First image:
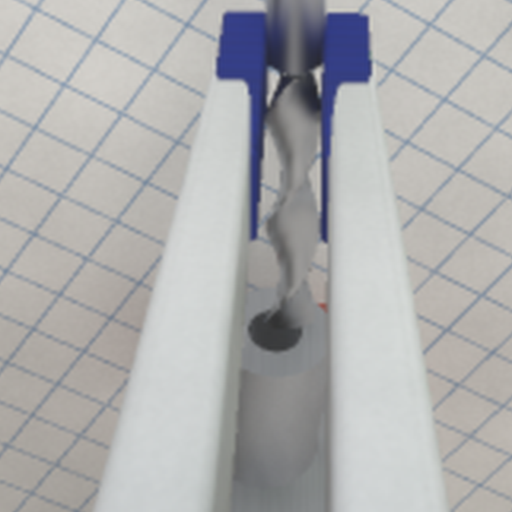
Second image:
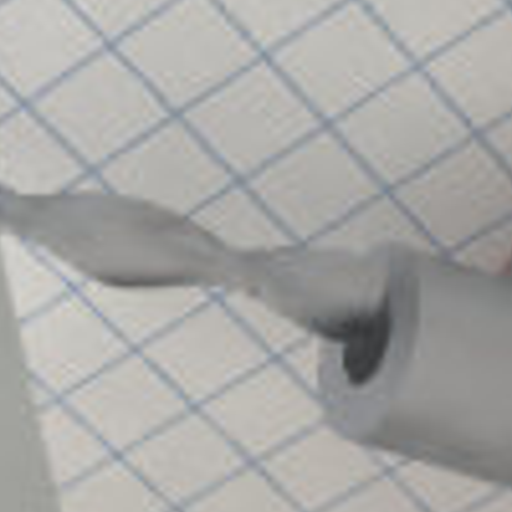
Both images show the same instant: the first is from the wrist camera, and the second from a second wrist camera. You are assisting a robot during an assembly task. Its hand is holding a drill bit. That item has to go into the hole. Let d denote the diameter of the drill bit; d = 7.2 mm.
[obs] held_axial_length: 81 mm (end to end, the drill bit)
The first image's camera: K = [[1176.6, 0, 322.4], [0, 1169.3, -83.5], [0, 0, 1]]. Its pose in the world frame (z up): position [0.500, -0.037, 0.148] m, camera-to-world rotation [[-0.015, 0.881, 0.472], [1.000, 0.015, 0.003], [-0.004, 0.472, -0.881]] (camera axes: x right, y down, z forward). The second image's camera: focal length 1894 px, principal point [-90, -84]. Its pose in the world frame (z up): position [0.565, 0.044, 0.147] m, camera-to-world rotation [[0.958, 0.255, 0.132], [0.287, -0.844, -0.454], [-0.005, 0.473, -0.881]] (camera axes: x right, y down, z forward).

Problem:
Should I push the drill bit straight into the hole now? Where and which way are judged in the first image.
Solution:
No. Tilt the drill bit's back end 4° right, pivoting on its leading end. Shift the drill bit 2.0 mm left and 1.8 mm to the near side. Then push it straight in.
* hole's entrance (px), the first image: [275, 330]
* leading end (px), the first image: [290, 319]
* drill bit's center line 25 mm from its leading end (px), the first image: [292, 182]
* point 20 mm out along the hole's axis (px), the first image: [285, 222]
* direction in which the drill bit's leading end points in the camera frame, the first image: [-0.02, 0.88, 0.47]
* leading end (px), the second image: [370, 304]
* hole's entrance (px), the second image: [366, 339]
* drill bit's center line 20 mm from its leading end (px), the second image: [134, 244]
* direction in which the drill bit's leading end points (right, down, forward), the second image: [0.96, 0.26, 0.14]
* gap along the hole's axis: 0.4 mm
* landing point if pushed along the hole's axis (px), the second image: [374, 305]
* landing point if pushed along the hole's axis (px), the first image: [290, 321]
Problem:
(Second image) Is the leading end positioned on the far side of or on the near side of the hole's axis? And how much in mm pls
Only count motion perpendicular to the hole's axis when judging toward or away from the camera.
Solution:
far side, 0.3 mm
